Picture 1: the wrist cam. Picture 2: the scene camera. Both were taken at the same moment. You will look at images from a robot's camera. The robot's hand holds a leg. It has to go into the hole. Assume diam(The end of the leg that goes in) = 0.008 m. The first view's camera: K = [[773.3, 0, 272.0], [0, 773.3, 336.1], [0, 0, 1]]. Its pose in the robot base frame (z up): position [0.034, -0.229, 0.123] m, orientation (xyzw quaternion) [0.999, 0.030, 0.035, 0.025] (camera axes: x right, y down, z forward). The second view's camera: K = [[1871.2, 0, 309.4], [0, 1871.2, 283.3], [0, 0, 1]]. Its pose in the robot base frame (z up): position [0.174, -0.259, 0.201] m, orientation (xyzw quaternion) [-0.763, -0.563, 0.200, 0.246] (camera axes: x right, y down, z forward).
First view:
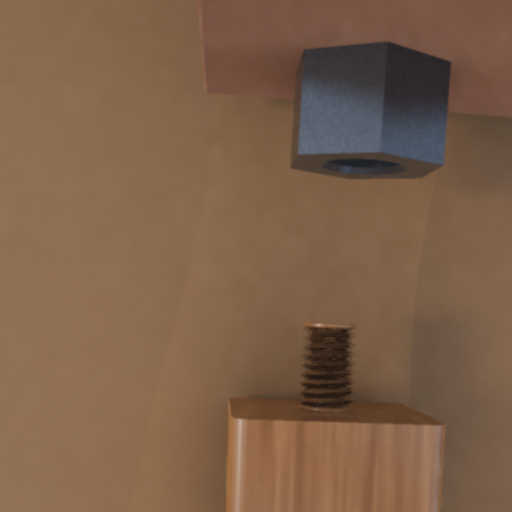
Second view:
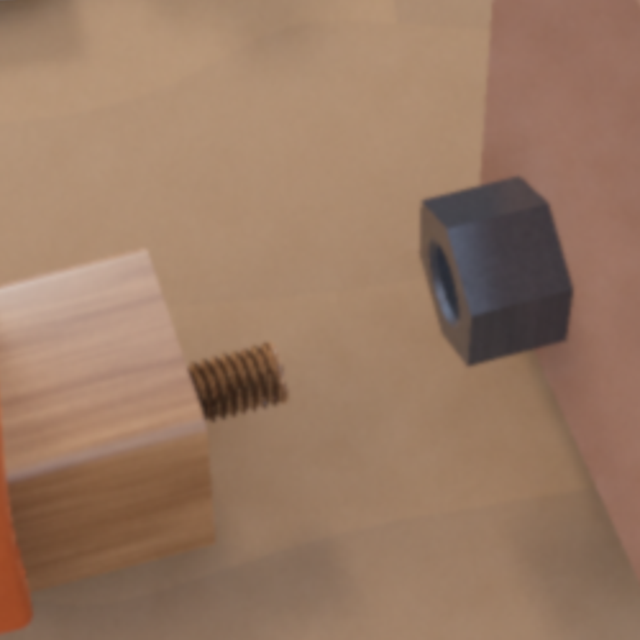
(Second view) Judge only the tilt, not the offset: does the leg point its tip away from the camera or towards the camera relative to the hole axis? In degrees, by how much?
2.1° away
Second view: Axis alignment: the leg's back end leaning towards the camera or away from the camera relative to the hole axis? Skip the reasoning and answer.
Towards
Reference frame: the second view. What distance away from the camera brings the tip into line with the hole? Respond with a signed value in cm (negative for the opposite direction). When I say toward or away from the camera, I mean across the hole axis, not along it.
-1.0
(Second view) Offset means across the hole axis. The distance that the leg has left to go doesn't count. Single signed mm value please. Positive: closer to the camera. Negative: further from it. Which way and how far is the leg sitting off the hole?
-10
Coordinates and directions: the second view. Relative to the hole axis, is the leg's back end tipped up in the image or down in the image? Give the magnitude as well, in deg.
0.1° up
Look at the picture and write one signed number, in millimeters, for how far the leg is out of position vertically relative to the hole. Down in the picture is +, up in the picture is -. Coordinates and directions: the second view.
+5 mm
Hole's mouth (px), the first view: x=363, y=167
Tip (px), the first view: x=329, y=323
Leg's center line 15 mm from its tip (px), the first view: x=325, y=429
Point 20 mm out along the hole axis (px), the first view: x=352, y=325
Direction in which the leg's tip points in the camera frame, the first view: [0.04, -1.00, -0.02]
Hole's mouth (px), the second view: x=444, y=283
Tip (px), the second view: x=279, y=372
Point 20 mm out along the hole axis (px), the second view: x=279, y=325
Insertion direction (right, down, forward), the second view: [0.96, -0.24, 0.15]
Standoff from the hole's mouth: 2.0 cm
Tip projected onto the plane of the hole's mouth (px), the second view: x=437, y=330
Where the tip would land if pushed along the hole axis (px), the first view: x=339, y=179
